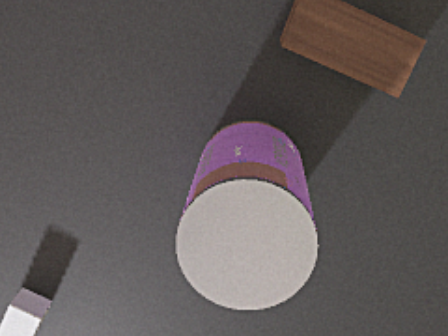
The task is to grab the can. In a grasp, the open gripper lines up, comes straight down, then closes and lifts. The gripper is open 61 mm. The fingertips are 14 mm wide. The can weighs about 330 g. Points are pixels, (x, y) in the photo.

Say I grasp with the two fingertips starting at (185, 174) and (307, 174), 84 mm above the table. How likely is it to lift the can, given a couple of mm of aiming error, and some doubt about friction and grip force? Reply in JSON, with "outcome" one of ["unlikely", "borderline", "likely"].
{"outcome": "borderline"}
